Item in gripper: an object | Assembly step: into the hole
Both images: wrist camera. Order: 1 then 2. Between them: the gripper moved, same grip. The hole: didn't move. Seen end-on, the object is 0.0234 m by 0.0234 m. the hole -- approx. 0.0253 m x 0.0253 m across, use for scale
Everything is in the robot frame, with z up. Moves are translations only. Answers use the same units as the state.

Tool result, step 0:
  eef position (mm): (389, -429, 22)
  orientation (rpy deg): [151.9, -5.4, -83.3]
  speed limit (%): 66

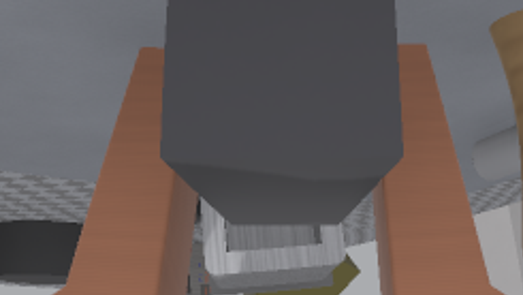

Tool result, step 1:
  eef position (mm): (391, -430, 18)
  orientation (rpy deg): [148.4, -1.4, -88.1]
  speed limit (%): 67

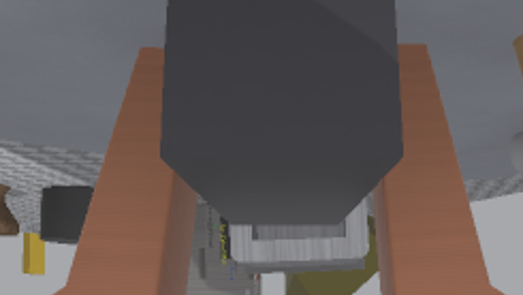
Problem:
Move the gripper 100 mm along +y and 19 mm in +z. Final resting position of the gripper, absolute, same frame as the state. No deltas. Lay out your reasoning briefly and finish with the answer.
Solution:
Now at (391, -430, 18)
Move by (0, 100, 19)
x: 391 + 0 = 391
y: -430 + 100 = -330
z: 18 + 19 = 37
Answer: (391, -330, 37)
